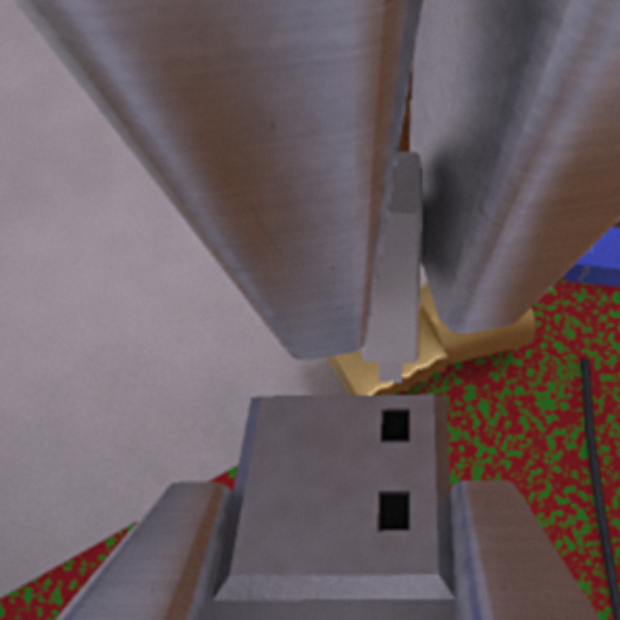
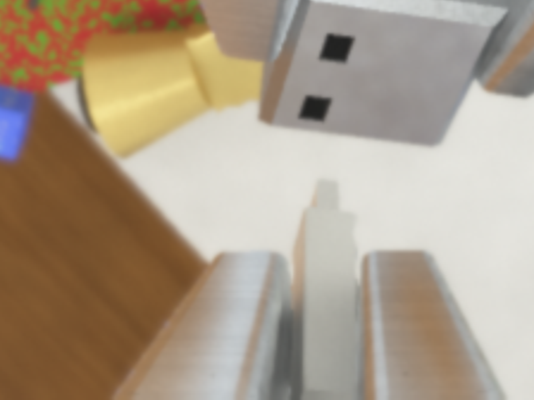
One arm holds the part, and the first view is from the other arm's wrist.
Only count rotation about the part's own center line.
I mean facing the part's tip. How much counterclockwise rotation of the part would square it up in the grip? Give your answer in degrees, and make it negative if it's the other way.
-14
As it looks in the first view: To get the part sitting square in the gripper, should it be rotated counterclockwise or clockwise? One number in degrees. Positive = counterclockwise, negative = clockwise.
+14
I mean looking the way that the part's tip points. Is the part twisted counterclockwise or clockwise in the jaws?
clockwise
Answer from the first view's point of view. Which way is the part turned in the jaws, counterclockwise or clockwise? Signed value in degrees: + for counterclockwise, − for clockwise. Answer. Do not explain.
-14
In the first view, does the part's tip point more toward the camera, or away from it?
away
